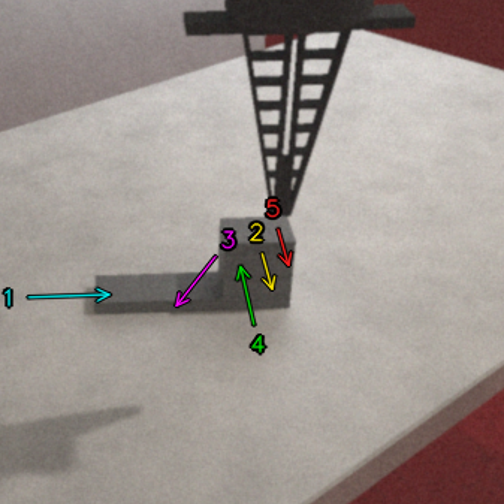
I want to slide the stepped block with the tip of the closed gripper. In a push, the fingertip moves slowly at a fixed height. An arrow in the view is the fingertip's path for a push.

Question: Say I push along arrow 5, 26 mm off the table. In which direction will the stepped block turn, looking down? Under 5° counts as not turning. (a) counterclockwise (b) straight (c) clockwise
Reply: c

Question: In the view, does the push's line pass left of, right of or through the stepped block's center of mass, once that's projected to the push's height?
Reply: Right of it

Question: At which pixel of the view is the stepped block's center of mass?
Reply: (228, 271)

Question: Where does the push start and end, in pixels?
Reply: From (278, 229) to (288, 265)
